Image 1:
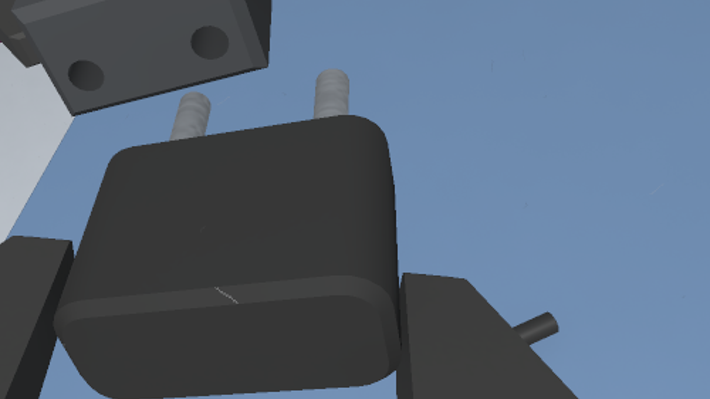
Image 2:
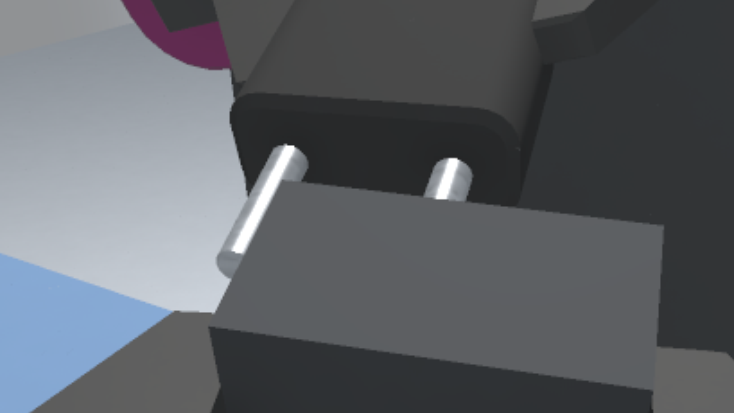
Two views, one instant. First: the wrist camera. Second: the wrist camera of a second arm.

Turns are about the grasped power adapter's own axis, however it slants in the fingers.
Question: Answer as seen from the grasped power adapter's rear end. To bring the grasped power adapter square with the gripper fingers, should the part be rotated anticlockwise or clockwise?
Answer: clockwise
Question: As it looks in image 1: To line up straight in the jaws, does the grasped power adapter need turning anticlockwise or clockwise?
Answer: clockwise
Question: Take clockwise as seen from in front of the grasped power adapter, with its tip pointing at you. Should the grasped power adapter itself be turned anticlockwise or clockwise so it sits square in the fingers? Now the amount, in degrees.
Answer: anticlockwise, 16°
